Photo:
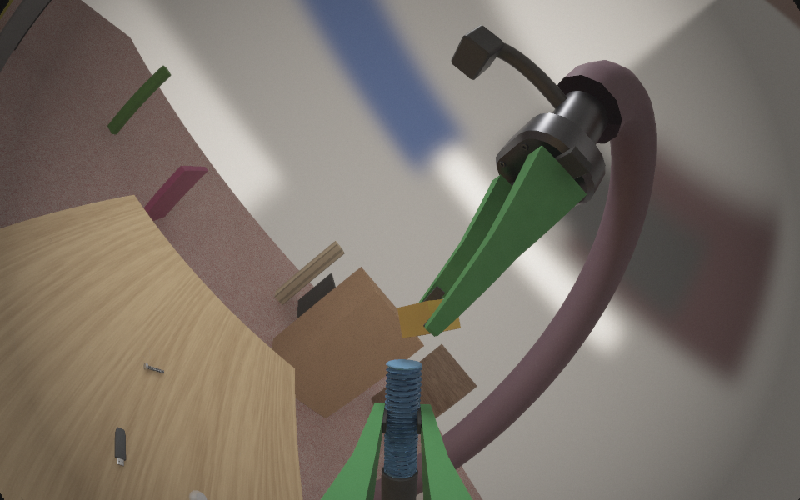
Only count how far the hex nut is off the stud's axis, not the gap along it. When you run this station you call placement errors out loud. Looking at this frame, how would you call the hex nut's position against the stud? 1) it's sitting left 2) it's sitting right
2
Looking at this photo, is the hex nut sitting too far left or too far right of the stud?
It's sitting too far right.
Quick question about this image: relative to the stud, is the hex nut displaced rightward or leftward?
It's displaced rightward.
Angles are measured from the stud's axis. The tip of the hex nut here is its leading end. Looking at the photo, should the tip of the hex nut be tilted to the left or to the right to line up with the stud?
To the left.
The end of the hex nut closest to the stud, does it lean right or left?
It leans right.
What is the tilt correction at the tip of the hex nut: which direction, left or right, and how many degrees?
Left, 12°
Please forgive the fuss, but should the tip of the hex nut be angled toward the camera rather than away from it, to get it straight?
No
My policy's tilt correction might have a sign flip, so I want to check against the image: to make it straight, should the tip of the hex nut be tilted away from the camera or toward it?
The tip should be tilted away from the camera.
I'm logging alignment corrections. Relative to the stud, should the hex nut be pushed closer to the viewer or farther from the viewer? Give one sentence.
It should be pushed closer to the viewer.
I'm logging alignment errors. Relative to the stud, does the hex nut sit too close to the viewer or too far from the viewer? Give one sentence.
It sits too far from the viewer.
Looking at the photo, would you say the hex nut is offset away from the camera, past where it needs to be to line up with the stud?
Yes
